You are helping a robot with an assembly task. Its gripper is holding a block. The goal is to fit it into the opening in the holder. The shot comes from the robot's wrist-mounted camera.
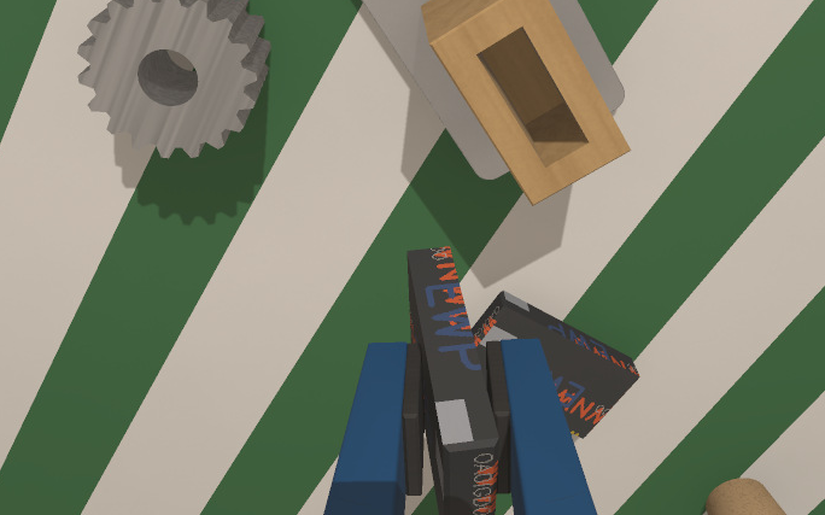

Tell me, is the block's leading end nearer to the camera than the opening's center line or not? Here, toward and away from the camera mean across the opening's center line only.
no
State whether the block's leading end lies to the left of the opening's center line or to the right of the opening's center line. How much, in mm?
left, 28.5 mm
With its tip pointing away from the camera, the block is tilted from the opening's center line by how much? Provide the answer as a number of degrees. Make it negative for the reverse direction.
-10
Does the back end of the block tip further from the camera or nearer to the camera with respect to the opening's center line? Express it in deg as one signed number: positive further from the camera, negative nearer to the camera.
10
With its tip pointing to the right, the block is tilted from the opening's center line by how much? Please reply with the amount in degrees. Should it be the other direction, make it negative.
-2
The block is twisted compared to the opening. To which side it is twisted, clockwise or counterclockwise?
Clockwise
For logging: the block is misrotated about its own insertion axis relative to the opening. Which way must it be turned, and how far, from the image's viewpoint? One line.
counterclockwise 30 degrees
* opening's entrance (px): (534, 99)
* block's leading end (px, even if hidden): (429, 296)
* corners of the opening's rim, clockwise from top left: (476, 54), (522, 26), (589, 142), (545, 167)
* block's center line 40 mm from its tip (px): (465, 473)
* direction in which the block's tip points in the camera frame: [-0.14, -0.57, 0.81]
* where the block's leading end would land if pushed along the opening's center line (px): (426, 269)
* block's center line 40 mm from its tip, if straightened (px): (445, 447)
